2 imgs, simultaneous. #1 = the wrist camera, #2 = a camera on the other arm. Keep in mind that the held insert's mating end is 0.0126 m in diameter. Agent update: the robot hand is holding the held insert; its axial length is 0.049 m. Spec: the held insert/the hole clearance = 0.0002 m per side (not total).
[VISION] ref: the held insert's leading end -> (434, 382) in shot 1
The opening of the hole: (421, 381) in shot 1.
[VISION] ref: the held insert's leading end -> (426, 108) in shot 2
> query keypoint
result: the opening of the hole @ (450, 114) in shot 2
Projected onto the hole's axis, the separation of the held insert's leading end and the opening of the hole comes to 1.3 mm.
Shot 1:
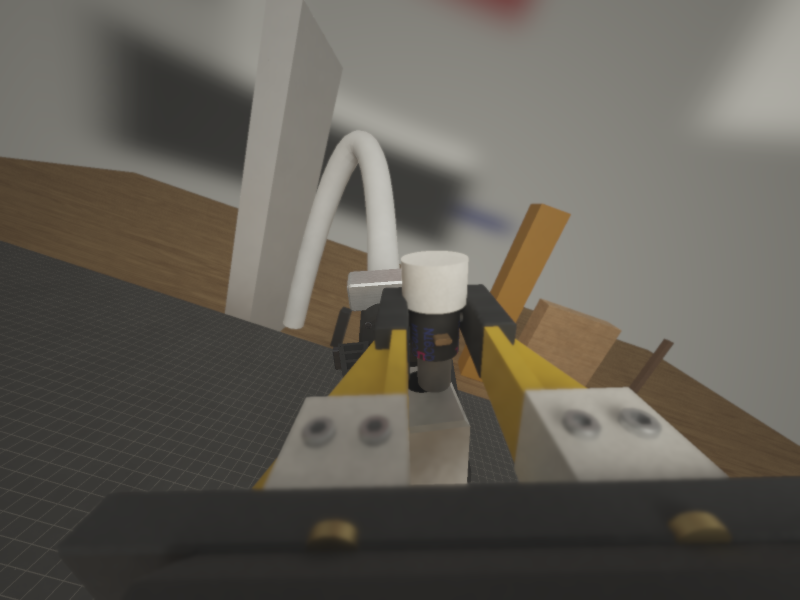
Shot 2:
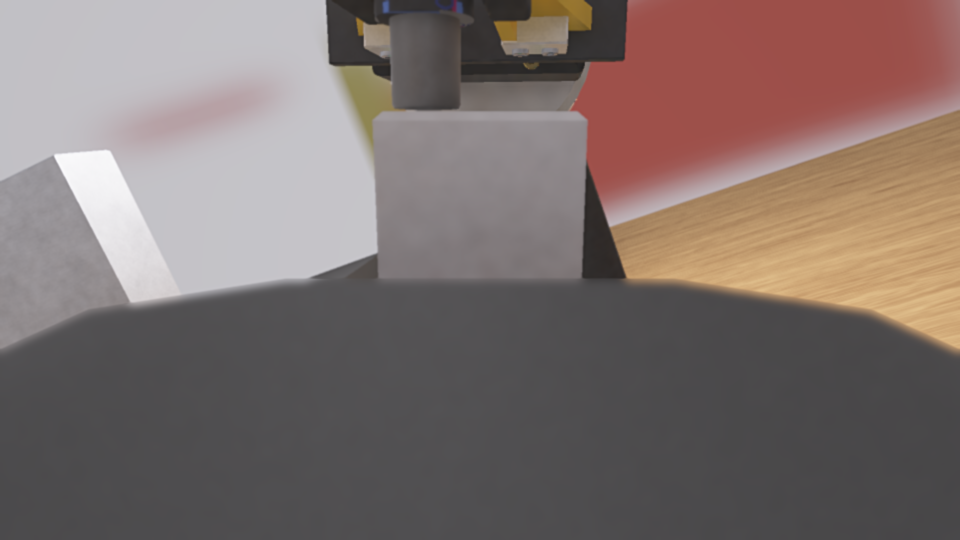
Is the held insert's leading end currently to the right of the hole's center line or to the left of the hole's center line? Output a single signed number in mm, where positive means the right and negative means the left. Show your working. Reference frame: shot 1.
Tip at (434, 382), hole at (421, 381)
Gap along the axis ≈ 1.3 mm
Pushed straight in, it lands at (434, 385)
Its miss has a component of 13.0 px to the right
Scale that way ≈ 2.57 px/mm
Offset = 13.0 / 2.57 = 5.1 mm
So: 5.1

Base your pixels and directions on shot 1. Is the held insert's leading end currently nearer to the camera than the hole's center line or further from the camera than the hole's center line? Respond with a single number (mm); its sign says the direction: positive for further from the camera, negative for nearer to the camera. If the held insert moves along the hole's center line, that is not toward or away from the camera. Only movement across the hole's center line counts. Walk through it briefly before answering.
Shot 1: tip at (434, 382), hole at (421, 381)
Shot 2: tip at (426, 108), hole at (450, 114)
Let g be the gap along the axis, d the offset away from shot 1's camera, and s the offset to the right in shot 1
s ≈ 5.1 mm
In shot 1 it looks -0.4 mm out along the axis: 0.79 g + 0.61 d - 0.02 s = -0.4
In shot 2 it looks 1.1 mm out along the axis: 1.0 g + 0.05 d - 0.01 s = 1.1
Solving: g = 1.3 mm, d = -2.1 mm
So: -2.1

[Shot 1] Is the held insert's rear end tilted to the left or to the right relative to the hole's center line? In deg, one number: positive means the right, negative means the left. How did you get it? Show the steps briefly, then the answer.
Tip at (434, 382)
30 mm back along its center line: (434, 310)
If it were straight, that would be at (434, 310)
The difference has a component of 0.0 px to the left
At about 2.91 px/mm, that's 0.0 / 2.91 = 0.0 mm
Its rear end leans asin(0.0 / 30) = 0° that way
So: 0

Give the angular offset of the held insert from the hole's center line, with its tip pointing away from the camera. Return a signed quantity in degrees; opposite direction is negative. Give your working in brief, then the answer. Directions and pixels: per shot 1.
If it were straight, the held insert would be seen about 52° from end-on
It's seen about 52° from end-on
Its rear end leans 52 - 52 = 0°
So: 0
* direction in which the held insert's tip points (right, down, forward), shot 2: [0.00, 0.98, 0.21]
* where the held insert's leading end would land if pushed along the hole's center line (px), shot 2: (426, 115)
